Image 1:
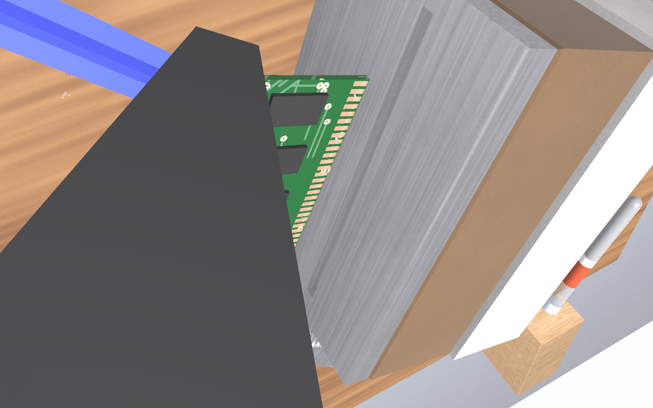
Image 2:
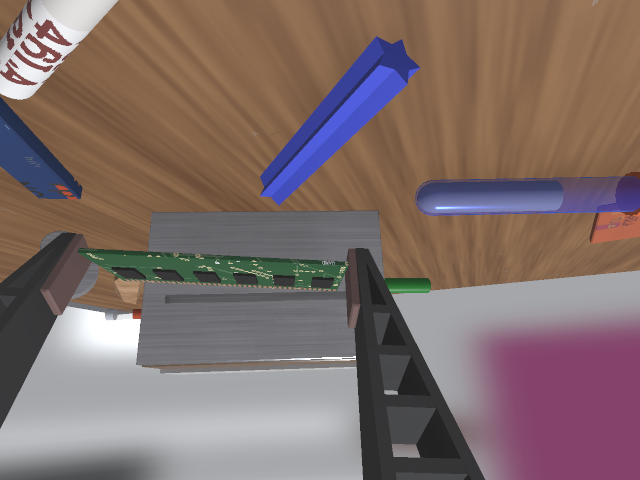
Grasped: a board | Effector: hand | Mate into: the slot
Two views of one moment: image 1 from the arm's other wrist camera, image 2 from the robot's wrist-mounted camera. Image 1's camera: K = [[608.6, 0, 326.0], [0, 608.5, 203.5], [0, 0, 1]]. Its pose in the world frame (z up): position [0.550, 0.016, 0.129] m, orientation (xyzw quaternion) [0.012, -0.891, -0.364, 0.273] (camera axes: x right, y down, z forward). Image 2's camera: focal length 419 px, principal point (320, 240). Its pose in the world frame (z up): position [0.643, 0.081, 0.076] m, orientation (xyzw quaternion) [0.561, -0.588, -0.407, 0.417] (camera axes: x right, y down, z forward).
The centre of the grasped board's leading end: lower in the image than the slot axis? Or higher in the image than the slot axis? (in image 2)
Higher

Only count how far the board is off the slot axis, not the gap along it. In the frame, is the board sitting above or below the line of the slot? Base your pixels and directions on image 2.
Above

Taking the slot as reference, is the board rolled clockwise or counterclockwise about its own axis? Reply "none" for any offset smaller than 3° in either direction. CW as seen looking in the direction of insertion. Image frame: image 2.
Clockwise

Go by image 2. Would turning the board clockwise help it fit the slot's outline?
No.
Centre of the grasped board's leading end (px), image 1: (307, 215)
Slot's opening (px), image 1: (358, 176)
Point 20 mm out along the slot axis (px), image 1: (287, 184)
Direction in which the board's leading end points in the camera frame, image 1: [0.83, -0.11, 0.55]
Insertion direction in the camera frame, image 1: [0.83, -0.11, 0.55]
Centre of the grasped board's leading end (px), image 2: (231, 284)
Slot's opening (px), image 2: (270, 296)
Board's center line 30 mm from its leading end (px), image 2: (219, 264)
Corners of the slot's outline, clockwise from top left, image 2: (166, 294), (371, 290), (372, 298), (165, 303)
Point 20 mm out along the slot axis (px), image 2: (267, 286)
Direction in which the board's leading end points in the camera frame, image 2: [-0.06, 0.32, 0.94]
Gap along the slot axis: 8 mm
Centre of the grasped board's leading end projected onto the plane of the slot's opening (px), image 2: (234, 288)
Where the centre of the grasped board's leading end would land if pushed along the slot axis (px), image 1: (332, 211)

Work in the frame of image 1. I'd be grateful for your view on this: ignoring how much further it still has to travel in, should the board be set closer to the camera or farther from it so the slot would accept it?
closer

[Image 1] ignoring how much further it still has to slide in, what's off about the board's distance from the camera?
it's too far
